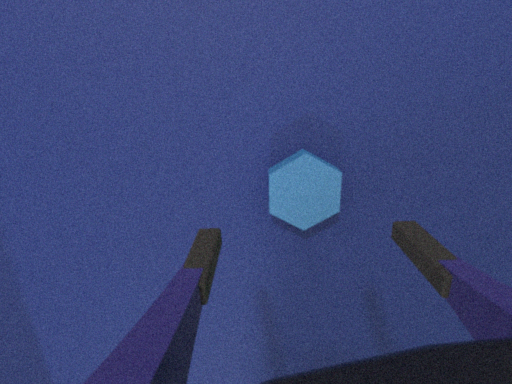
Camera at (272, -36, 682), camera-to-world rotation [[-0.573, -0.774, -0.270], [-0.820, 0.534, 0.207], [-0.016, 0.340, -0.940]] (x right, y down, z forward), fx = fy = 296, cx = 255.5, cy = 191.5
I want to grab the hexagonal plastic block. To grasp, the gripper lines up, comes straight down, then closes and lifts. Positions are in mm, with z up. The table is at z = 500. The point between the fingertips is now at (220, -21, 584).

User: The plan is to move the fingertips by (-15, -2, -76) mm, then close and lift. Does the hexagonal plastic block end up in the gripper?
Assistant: Yes

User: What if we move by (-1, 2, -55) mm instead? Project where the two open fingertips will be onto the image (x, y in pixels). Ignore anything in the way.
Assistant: (232, 190) and (347, 185)

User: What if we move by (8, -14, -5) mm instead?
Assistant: (241, 193) and (411, 186)

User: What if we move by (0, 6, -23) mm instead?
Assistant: (218, 217) and (358, 212)
